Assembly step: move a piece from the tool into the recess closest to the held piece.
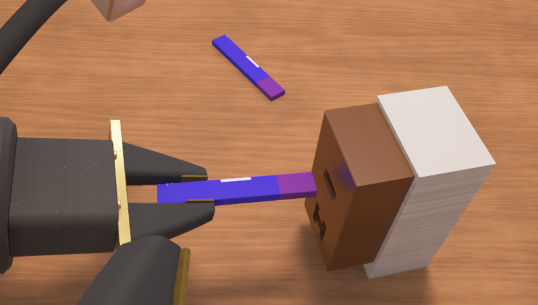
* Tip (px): [313, 184]
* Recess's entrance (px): [329, 185]
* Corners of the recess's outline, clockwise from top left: [326, 169], [335, 193], [333, 200], [324, 177]
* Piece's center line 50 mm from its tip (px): [224, 191]
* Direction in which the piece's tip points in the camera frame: [0.99, -0.07, 0.13]
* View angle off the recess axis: 72°
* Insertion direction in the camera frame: [0.97, -0.15, 0.20]
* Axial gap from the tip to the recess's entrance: 7.9 mm
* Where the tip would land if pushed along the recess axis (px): [327, 181]
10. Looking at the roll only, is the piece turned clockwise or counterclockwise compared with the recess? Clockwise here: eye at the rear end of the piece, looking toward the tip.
Counterclockwise
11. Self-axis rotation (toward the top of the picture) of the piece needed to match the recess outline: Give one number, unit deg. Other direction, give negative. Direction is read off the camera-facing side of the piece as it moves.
-7
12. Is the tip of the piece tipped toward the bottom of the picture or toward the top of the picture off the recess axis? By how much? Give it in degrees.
Down, 5°
